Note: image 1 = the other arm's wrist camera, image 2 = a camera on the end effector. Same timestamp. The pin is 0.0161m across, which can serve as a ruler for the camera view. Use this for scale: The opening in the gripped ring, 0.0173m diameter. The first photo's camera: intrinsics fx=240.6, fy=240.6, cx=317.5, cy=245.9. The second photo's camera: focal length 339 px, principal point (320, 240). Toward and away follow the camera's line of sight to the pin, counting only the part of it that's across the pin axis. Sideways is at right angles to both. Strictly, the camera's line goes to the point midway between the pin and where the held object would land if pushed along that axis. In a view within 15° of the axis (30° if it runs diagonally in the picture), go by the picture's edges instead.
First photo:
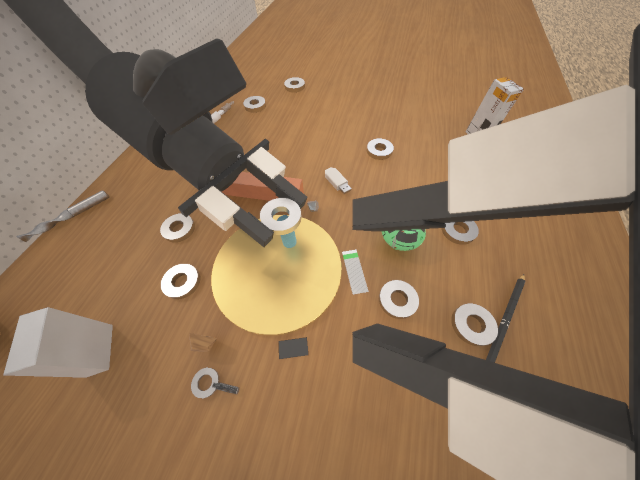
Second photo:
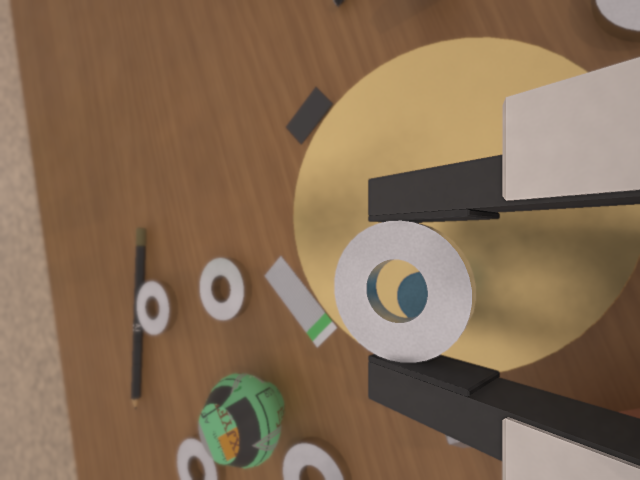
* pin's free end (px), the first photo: (284, 221)
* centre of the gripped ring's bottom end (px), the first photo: (281, 218)
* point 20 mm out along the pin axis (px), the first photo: (281, 208)
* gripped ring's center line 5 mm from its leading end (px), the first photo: (280, 215)
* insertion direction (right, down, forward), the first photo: [0.03, 0.50, 0.87]
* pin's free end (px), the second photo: (421, 297)
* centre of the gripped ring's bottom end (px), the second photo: (404, 287)
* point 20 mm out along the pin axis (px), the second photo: (402, 307)
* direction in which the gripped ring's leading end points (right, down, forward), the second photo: [0.53, 0.00, 0.85]
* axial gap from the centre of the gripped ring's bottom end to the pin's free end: 11.2 mm
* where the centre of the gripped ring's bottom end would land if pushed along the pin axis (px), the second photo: (414, 283)
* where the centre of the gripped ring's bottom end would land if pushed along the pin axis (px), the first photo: (283, 225)
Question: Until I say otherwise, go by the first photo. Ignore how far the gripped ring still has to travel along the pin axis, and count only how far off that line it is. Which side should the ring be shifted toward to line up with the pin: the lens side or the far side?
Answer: the far side
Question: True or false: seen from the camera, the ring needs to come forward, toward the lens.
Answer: False
